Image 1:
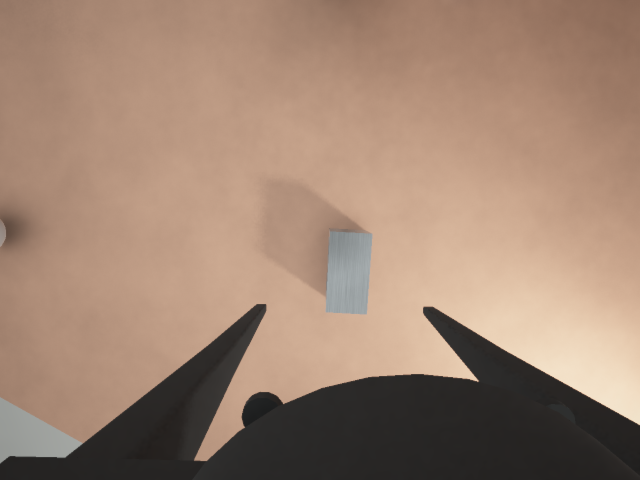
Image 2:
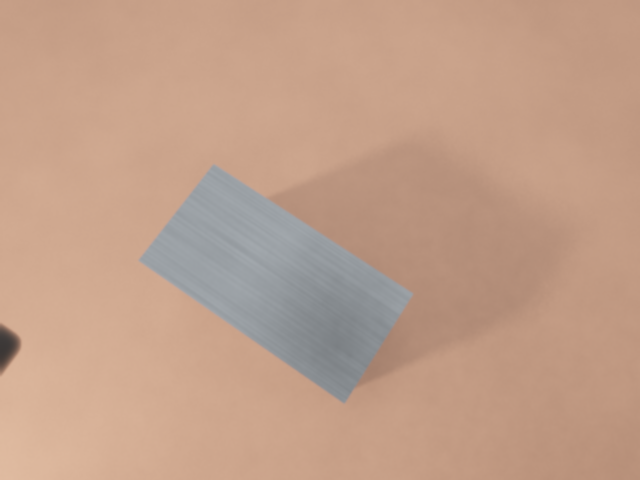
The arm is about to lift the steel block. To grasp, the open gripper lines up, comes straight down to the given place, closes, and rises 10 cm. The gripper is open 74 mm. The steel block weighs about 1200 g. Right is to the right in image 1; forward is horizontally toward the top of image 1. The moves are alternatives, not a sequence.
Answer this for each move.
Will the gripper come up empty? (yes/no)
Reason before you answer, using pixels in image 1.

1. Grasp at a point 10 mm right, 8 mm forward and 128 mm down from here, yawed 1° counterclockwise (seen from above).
Open fingertips: (304, 254) and (387, 253)
Their height above the table: 56 mm
Way in: clear.
Between the pads: nothing. They close 6 mm short of it.
Answer: yes

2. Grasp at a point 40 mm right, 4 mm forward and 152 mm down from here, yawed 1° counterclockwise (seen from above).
Open fingertips: (337, 254) and (413, 254)
Their height above the table: 32 mm
Way in: a finger hits the steel block at (338, 255).
Answer: yes

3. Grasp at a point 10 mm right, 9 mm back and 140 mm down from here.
Open fingertips: (306, 269) and (385, 270)
Their height above the table: 44 mm
Way in: clear.
The fingers overlap it by 6 mm from their tips.
Width at the pads: 38 mm
Once gripped, the pads press on it head-on.
Weight: about 1200 g
Center of mass: (346, 268), 3 mm horizontally from the middle of where it's gripped
The pads can hold that.
Answer: no

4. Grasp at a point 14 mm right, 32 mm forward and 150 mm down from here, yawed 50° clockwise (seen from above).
Open fingertips: (324, 195) and (372, 254)
Their height above the table: 34 mm
Way in: clear.
The fingers overlap it by 16 mm from their tips.
They meet a corner or a slope.
That's too steep for friction to hold.
Answer: yes

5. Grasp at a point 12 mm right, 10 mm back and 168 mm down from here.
Open fingertips: (309, 265) and (380, 266)
Their height above the table: 16 mm
Way in: clear.
The fingers overlap it by 34 mm from their tips.
Width at the pads: 38 mm
Once gripped, the pads press on it head-on.
Weight: about 1200 g
Center of mass: (346, 268), 2 mm horizontally from the middle of where it's gripped
The pads can hold that.
Answer: no

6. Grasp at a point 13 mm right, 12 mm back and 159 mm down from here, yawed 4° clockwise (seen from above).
Open fingertips: (309, 265) and (383, 272)
Their height above the table: 25 mm
Way in: clear.
The fingers overlap it by 25 mm from their tips.
Width at the pads: 38 mm
Once gripped, the pads press on it head-on.
Weight: about 1200 g
Center of mass: (346, 268), 2 mm horizontally from the middle of where it's gripped
The pads can hold that.
Answer: no
